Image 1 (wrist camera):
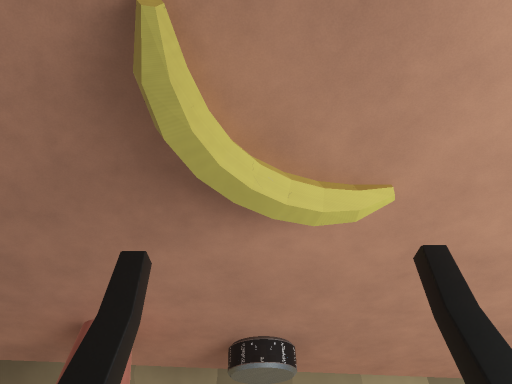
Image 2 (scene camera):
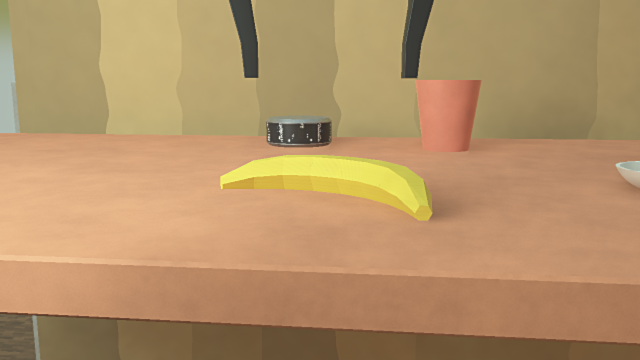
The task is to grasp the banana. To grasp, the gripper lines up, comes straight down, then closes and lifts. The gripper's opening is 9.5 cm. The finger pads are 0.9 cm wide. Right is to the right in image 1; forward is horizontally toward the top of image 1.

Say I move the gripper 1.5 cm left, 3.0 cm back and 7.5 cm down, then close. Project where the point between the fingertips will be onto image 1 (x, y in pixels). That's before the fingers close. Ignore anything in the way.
[243, 167]

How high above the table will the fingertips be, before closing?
0.8 cm

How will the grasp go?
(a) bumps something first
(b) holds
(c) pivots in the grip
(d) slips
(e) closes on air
b

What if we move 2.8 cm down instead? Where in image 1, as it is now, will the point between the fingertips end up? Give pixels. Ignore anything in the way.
[278, 195]

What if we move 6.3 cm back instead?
[275, 322]

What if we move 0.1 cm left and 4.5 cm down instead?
[273, 166]

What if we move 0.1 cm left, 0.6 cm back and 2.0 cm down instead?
[275, 221]
